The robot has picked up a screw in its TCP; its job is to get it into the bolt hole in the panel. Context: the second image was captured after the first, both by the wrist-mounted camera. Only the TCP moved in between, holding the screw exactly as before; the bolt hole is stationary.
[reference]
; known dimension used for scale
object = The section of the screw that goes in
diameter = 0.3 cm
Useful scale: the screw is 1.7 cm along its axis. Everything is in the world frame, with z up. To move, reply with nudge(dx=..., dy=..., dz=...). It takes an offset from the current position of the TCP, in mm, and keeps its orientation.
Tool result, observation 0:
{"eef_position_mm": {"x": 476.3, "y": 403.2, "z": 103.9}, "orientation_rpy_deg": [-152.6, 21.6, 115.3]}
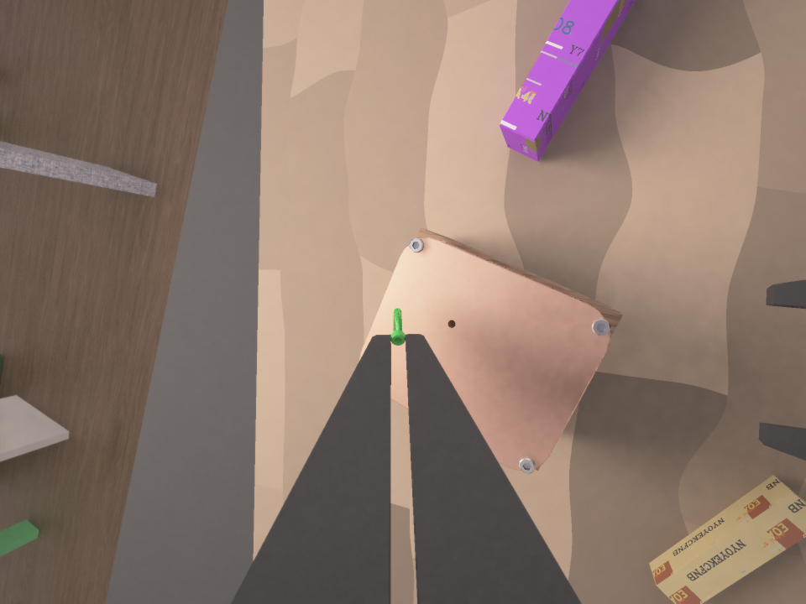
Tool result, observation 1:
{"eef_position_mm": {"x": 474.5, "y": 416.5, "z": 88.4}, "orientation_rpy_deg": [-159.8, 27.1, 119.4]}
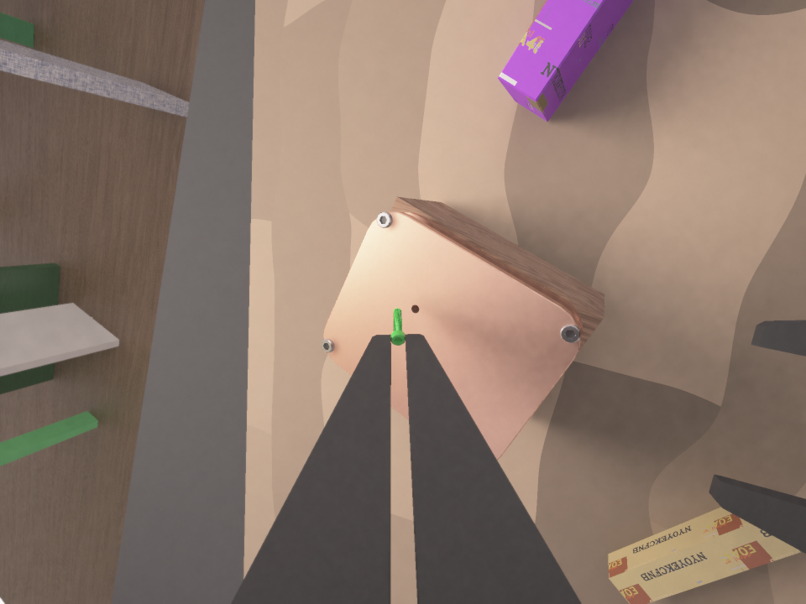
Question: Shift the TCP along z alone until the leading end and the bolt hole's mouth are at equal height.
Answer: nudge(dx=0.0, dy=0.0, dz=-10.5)
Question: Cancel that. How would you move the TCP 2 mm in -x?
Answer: nudge(dx=-2.0, dy=0.0, dz=0.0)
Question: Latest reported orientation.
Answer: [-159.8, 27.1, 119.4]
